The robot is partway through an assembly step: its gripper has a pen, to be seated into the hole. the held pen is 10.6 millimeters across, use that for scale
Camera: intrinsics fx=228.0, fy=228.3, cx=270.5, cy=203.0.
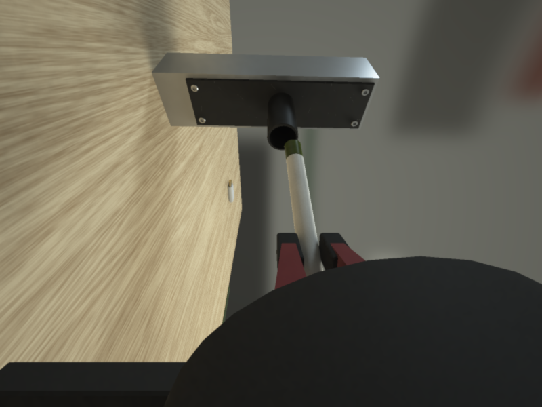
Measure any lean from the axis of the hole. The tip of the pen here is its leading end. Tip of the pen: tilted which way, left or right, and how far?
3° to the left

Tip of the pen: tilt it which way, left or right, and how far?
3° to the right

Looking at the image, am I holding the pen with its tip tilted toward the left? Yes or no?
Yes

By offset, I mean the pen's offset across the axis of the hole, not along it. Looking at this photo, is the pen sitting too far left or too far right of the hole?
It's sitting too far right.

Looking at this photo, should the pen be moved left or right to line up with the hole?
It should be moved left.

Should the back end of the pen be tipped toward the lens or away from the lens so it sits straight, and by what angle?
Toward the lens, 8°

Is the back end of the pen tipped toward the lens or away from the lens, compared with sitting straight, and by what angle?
Away from the lens, 8°
